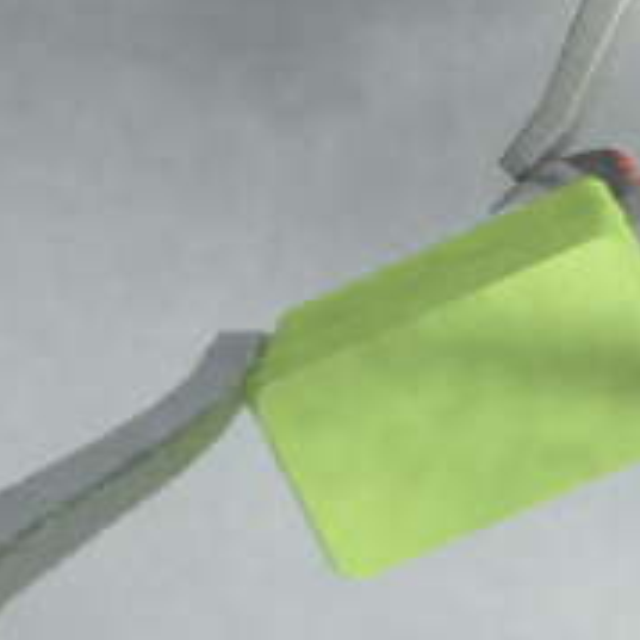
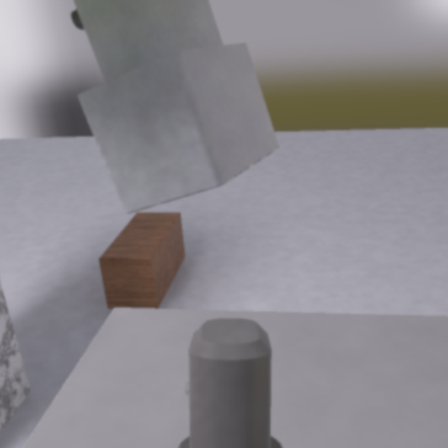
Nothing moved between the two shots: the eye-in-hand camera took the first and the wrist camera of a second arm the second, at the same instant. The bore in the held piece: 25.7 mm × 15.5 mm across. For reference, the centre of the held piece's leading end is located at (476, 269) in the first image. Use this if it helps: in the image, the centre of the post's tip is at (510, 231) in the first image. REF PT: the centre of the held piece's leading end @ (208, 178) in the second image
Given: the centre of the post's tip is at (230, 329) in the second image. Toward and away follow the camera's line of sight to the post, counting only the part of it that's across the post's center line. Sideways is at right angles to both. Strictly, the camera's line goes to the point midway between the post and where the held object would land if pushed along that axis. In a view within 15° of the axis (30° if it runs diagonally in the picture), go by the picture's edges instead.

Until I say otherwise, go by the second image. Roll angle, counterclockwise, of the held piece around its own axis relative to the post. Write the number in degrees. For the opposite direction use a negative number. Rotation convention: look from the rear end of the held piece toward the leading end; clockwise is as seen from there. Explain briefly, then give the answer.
Across its leading end, its midline runs from (164, 192) to (255, 164)
Matched to the post, that would run from (158, 196) to (258, 160)
So it's rolled about 24° clockwise
Answer: -24
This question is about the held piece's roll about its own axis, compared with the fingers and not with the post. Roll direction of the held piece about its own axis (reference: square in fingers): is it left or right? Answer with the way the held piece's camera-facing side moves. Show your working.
Across its leading end, its midline runs from (164, 192) to (255, 164)
Square in the fingers, that would run from (177, 186) to (243, 170)
So it's rolled about 24° right
Answer: right
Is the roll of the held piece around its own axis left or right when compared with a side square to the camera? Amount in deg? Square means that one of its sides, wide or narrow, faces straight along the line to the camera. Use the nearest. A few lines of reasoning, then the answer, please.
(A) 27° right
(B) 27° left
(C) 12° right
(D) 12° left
Across its leading end, its midline runs from (164, 192) to (255, 164)
Square to the camera, that would run from (158, 197) to (258, 160)
So it's rolled about 27° left
Answer: B
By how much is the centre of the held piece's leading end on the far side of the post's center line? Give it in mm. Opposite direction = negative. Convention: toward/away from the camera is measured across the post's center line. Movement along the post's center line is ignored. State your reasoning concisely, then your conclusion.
The second image: leading end at (208, 178), post at (230, 329)
The first image: leading end at (476, 269), post at (510, 231)
Let g be the gap along the axis, d the offset away from the second image's camera, and s the offset to the right in the second image
s ≈ -3.7 mm
In the second image it looks 25.3 mm out along the axis: 0.97 g + 0.22 d = 25.3
In the first image it looks 8.9 mm out along the axis: 0.34 g + 0.86 d + 0.38 s = 8.9
Solving: g = 25.7 mm, d = 1.8 mm
Answer: +1.8
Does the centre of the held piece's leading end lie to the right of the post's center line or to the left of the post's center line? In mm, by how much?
left, 3.7 mm
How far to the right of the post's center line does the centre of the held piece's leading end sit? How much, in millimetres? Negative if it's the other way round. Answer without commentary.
-3.7
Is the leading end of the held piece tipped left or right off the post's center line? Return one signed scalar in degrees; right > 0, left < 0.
+20
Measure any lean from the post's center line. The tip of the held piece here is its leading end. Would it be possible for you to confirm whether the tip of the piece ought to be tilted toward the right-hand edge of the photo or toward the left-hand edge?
It ought to be tilted toward the left-hand edge.
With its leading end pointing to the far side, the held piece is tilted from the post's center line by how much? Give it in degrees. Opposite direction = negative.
+8
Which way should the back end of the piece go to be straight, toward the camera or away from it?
Away from the camera, by 8°.
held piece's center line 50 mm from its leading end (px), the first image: (477, 370)
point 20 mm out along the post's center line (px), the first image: (479, 245)
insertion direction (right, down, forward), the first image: [0.34, -0.02, 0.94]
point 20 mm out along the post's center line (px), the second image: (230, 212)
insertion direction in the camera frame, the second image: [0.00, 0.99, 0.16]
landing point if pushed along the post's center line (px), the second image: (209, 327)
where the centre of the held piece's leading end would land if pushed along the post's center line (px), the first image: (516, 249)
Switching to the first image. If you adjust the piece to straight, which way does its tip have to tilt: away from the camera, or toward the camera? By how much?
Toward the camera, 15 degrees
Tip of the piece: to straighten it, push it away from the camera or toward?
Toward
